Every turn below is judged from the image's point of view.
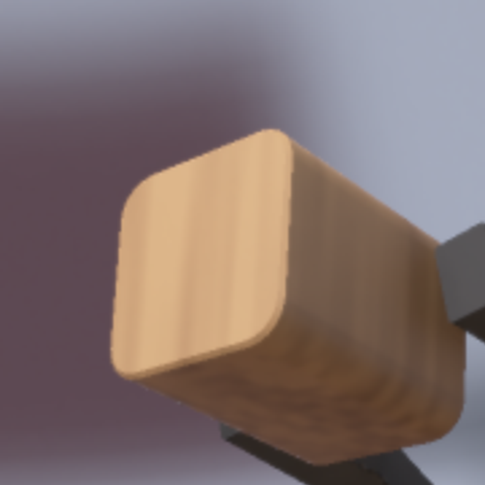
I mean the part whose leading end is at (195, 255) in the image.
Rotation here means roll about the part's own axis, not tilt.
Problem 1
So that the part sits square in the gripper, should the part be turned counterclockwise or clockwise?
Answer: Counterclockwise

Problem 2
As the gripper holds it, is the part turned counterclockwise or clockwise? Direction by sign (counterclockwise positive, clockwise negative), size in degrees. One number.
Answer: -13
